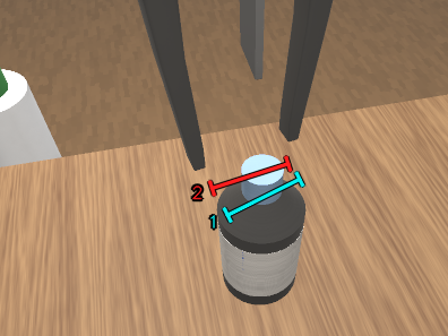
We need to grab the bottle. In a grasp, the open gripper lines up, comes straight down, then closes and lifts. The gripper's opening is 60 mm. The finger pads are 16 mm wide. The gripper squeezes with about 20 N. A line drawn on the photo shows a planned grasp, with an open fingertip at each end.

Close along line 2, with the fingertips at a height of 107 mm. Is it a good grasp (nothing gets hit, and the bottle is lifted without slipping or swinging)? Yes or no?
No
